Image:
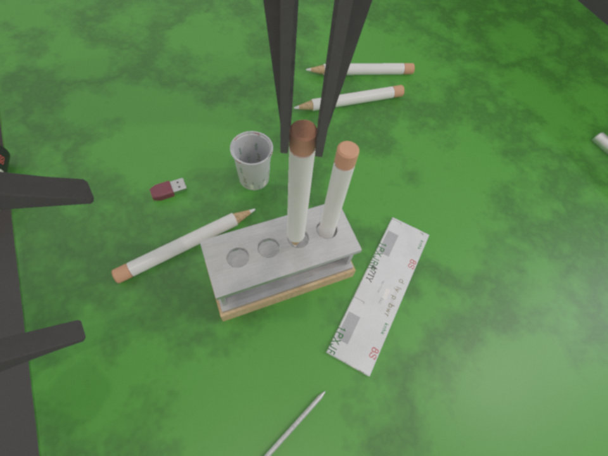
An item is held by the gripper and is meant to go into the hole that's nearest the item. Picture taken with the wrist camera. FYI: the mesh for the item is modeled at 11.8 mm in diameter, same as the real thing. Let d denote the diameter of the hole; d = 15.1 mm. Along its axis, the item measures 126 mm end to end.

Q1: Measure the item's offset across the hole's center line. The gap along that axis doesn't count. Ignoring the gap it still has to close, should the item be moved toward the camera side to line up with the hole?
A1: No
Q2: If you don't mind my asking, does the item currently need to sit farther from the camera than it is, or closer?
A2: farther
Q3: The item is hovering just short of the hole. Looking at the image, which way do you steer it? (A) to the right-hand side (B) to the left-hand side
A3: A
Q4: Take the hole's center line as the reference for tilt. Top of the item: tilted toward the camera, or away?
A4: Toward
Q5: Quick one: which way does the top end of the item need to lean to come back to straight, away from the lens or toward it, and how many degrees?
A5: Away from the lens, 2.1°
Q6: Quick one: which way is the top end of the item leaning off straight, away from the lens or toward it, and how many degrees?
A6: Toward the lens, 2.1°
